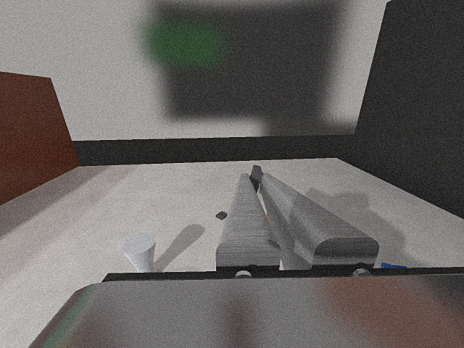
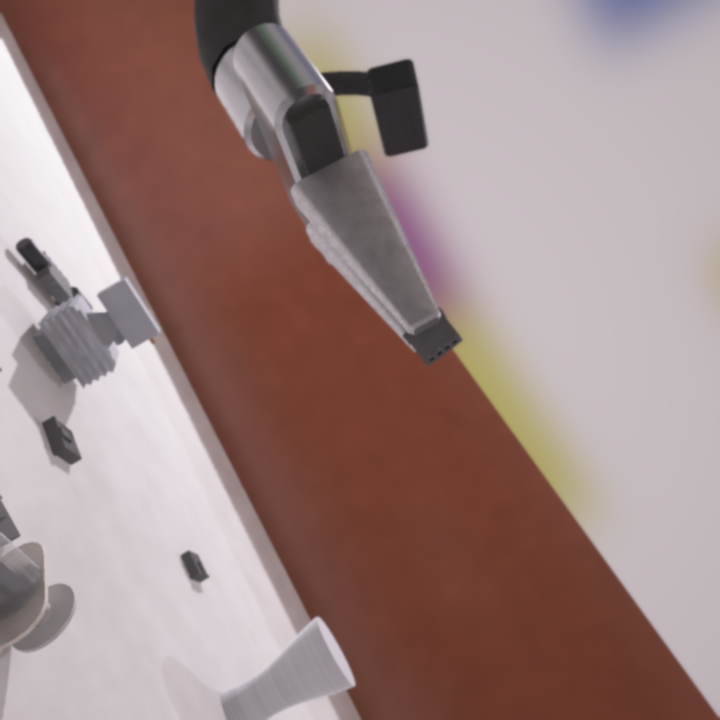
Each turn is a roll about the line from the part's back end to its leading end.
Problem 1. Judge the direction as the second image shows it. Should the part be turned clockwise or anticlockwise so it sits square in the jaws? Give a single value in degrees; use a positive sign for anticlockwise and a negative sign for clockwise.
-12.4

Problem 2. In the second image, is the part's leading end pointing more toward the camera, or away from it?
toward

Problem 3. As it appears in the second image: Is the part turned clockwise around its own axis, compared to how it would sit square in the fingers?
no
